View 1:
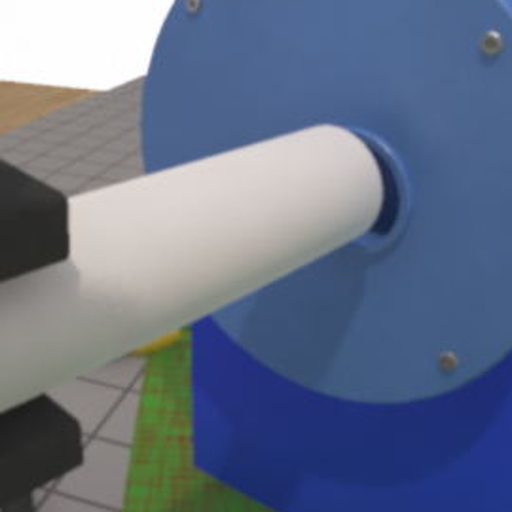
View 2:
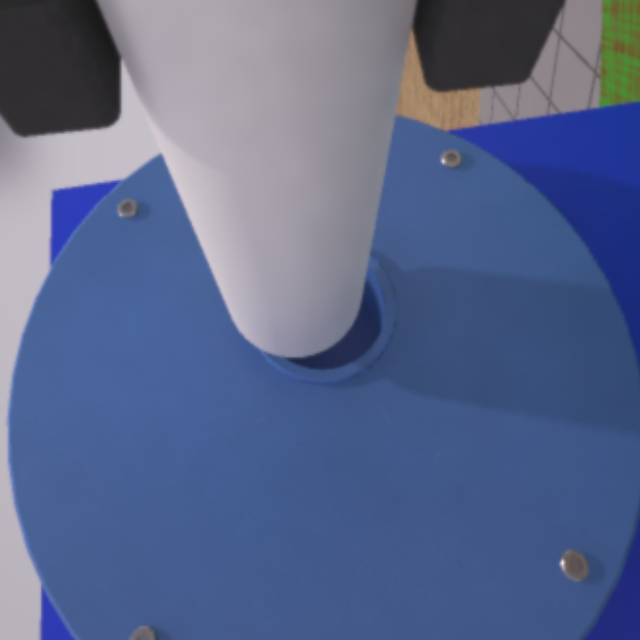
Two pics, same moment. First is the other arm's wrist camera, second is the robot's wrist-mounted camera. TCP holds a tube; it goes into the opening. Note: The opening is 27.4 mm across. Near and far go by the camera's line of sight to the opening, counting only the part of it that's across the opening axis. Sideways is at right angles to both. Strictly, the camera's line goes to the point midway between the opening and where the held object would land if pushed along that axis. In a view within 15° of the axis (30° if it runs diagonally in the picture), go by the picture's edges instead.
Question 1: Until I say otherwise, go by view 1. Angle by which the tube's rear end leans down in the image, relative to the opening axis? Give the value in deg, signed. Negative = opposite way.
-1
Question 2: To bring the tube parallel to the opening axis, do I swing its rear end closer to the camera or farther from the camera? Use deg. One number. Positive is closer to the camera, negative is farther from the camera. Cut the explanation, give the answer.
2
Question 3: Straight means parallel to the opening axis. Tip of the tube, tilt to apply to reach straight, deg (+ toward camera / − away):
-2°
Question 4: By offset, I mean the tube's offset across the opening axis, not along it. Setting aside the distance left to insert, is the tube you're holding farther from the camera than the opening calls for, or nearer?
Nearer
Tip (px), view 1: [331, 183]
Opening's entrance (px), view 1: [349, 193]
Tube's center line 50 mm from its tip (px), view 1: [170, 247]
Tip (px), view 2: [294, 289]
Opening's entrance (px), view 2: [321, 305]
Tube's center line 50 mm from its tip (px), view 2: [281, 176]
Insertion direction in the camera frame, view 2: [0.04, 0.48, 0.87]
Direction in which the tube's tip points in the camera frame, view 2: [0.03, 0.45, 0.89]
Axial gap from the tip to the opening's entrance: 10.3 mm
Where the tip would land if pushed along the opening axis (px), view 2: [296, 305]
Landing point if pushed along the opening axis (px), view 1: [354, 173]
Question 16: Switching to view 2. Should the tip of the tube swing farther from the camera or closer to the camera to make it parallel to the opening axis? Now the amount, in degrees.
Closer, 2 degrees
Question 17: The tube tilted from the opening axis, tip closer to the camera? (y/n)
No
